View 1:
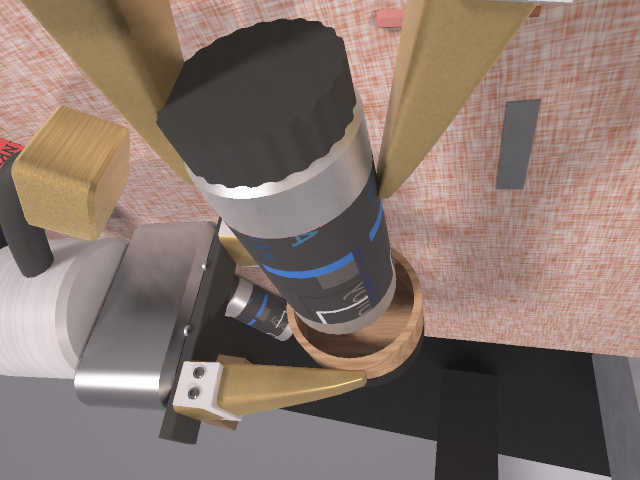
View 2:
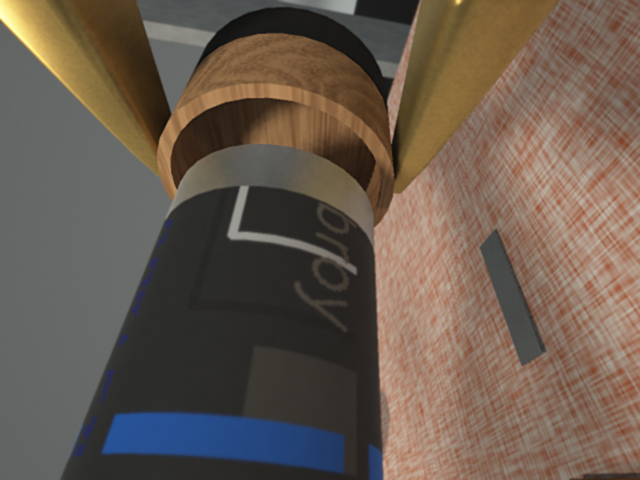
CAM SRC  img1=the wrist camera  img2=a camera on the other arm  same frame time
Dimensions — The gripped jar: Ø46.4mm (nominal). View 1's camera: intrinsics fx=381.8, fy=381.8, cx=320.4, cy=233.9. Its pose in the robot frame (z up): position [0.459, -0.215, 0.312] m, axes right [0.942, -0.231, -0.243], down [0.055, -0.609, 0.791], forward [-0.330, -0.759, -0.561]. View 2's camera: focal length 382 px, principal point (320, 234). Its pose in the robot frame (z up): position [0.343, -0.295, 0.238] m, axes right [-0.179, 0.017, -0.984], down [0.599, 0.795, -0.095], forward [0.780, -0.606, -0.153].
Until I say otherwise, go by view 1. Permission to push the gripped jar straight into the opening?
Yes. It's lined up and straight, so slide it straight in.
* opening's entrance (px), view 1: (351, 296)
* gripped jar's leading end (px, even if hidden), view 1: (342, 283)
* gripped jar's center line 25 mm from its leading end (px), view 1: (328, 254)
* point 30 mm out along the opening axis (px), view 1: (337, 264)
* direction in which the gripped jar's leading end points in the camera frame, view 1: [0.25, 0.55, 0.80]
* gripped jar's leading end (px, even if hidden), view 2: (277, 214)
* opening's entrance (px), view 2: (277, 190)
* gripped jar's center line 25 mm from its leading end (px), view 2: (261, 307)
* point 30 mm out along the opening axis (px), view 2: (259, 289)
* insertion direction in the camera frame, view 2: [0.06, -0.79, 0.62]
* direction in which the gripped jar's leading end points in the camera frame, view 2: [0.06, -0.79, 0.62]
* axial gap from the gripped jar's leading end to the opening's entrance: 10.3 mm
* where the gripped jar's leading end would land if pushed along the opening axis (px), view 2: (282, 185)
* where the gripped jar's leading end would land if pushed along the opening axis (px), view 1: (346, 293)
